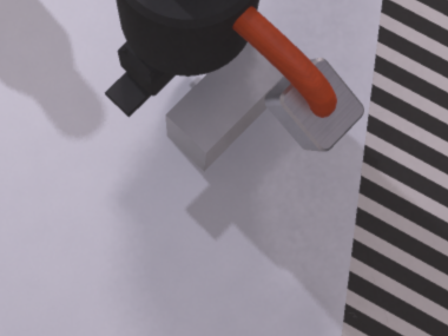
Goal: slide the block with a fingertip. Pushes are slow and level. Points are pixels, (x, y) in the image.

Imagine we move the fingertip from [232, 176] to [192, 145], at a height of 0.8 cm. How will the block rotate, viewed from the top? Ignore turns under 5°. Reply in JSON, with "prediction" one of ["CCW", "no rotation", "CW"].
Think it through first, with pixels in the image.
In the image, it goes mostly left.
The center of mass is at [229, 100]. Projected to the push's height, it's at [228, 108].
The push's line passes below the center of mass.
Pushing left, below the center of mass, turns it clockwise.
Answer: {"prediction": "CW"}
